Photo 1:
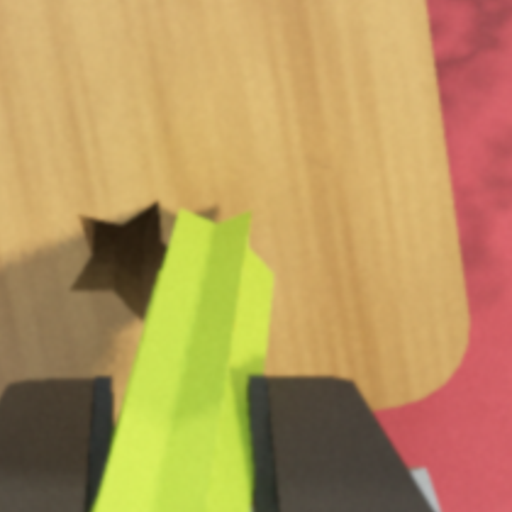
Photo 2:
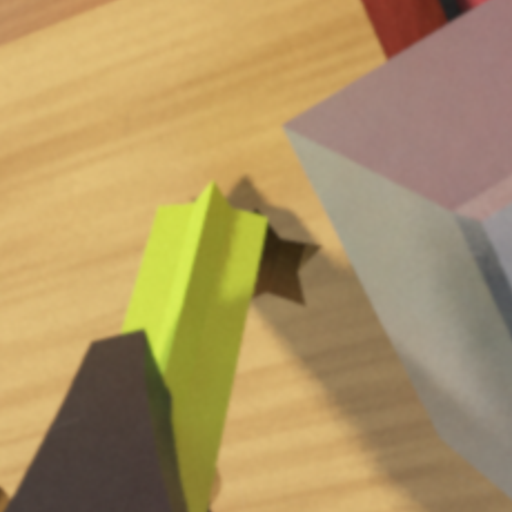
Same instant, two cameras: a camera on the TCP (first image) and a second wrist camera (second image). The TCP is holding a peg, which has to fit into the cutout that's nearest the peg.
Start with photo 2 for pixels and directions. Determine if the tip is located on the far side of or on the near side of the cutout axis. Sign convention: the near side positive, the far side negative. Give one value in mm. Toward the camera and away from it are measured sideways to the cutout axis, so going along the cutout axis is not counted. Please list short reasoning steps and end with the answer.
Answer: Photo 2: tip at [213, 221], cutout at [263, 263]
Photo 1: tip at [216, 253], cutout at [129, 259]
Let g be the gap along the axis, d the offset away from photo 2's camera, and s the offset to the right in photo 2
s ≈ -5.7 mm
In photo 2 it looks -2.3 mm out along the axis: 0.57 g + 0.82 d + 0.03 s = -2.3
In photo 1 it looks -0.8 mm out along the axis: 0.34 g - 0.43 d + 0.84 s = -0.8
Solving: g = 4.5 mm, d = -5.7 mm
So: 5.7
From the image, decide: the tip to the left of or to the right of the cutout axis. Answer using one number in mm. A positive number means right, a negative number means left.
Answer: -5.7
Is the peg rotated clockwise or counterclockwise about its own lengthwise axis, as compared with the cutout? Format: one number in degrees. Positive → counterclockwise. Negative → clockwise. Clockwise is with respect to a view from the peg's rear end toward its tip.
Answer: -10
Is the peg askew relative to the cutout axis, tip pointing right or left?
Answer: Left
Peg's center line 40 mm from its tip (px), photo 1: [174, 464]
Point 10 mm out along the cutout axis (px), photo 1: [127, 299]
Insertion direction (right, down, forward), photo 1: [0.00, -0.33, 0.94]
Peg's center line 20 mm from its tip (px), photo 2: [176, 369]
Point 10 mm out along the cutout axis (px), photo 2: [245, 322]
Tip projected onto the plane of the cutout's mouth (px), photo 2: [222, 197]
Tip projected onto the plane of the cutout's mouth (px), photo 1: [214, 237]
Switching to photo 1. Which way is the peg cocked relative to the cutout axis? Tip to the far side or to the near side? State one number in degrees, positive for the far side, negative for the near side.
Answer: -1
